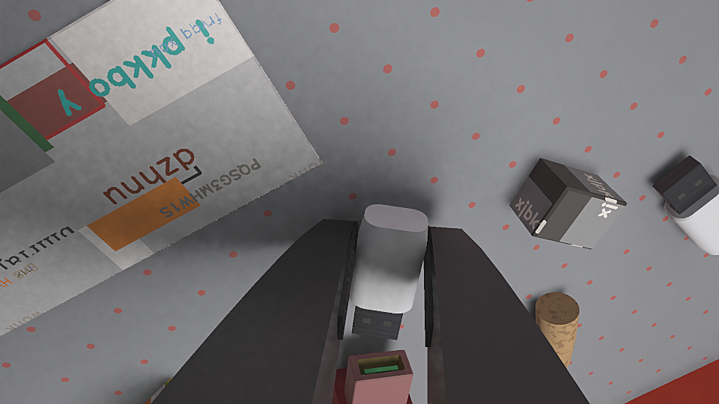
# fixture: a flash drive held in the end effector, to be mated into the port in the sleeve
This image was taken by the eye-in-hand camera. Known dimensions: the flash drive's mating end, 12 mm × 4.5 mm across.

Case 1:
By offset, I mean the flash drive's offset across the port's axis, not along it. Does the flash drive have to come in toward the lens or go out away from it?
out

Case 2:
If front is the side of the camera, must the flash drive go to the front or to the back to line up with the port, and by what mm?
To the back, 1.1 mm.

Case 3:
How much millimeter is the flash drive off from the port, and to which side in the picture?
3.3 mm to the left

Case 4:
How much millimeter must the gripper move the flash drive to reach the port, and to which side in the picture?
3.3 mm to the right

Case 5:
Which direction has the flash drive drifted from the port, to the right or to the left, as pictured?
It has drifted to the left.

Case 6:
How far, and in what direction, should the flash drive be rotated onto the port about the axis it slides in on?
18 degrees counterclockwise
